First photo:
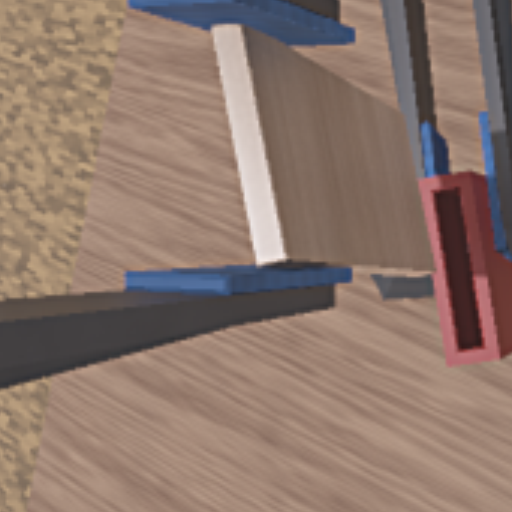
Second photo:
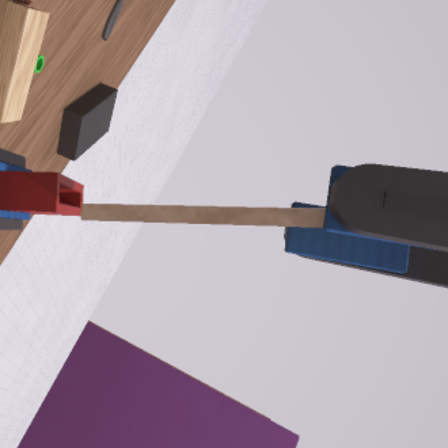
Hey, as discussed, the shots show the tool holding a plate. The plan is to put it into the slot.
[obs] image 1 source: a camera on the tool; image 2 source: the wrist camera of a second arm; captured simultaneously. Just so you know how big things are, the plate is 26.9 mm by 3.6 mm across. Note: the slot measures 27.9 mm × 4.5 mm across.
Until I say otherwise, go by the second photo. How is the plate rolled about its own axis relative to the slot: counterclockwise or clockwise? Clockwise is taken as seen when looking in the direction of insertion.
counterclockwise

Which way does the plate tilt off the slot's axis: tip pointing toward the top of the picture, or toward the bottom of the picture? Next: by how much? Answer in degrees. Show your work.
Tip at [93, 211]
50 mm back along its center line: [320, 216]
If it were straight, that would be at [318, 219]
The difference has a component of 3.3 px toward the top of the picture
At about 4.6 px/mm, that's 3.3 / 4.6 = 0.7 mm
Its tail end leans asin(0.7 / 50) = 1° that way, so its tip points toward the bottom of the picture
Final answer: down, 1 deg

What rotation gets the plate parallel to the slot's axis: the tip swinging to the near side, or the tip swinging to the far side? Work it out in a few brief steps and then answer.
Tip at [93, 211]
50 mm back along its center line: [320, 216]
If it were straight, that would be at [318, 219]
The difference has a component of 2.5 px to the near side
At about 1.33 px/mm, that's 2.5 / 1.33 = 1.9 mm
Its tail end leans asin(1.9 / 50) = 2° that way, so its tip points to the far side
Final answer: near side

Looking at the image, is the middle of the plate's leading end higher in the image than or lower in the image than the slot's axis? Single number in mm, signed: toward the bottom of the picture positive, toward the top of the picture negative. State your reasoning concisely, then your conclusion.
Tip at [93, 211], slot at [71, 197]
Gap along the axis ≈ 8.4 mm
Pushed straight in, it lands at [59, 209]
Its miss has a component of 13.1 px toward the bottom of the picture
Scale that way ≈ 3.91 px/mm
Offset = 13.1 / 3.91 = 3.4 mm
Final answer: 3.4

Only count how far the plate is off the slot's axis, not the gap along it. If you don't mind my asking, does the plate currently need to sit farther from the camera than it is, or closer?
farther

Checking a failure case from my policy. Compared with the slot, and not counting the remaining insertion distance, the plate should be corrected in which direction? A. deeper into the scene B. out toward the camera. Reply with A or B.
A

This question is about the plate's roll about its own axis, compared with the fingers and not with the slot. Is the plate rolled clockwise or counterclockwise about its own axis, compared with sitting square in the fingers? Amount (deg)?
counterclockwise, 14 deg

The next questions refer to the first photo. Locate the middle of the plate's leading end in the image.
[410, 195]

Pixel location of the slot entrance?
[458, 268]

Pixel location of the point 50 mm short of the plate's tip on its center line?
[295, 157]

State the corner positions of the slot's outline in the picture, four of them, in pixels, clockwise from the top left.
[433, 191], [458, 186], [483, 347], [458, 350]

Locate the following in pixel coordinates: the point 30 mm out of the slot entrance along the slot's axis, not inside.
[408, 271]

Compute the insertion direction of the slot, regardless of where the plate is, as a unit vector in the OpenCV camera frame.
[0.22, 0.01, 0.98]

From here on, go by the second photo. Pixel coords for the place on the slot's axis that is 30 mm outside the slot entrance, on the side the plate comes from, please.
[185, 200]

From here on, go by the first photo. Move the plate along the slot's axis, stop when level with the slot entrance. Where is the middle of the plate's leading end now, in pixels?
[424, 197]

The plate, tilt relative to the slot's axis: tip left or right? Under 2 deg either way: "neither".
neither
